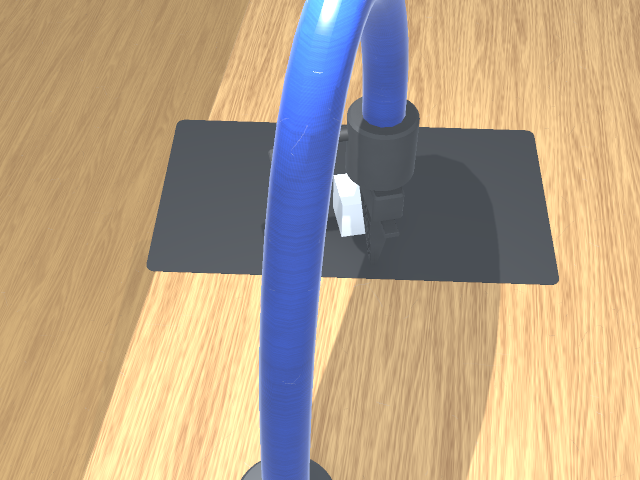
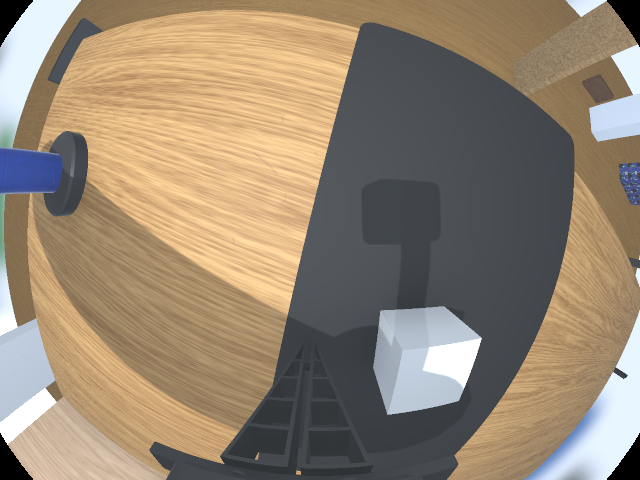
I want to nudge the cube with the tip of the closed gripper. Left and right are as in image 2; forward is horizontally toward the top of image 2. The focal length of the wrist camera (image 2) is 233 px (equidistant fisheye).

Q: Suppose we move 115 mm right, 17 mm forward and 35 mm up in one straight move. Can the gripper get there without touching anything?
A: No.

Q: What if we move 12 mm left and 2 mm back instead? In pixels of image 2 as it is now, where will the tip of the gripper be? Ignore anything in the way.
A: (292, 348)
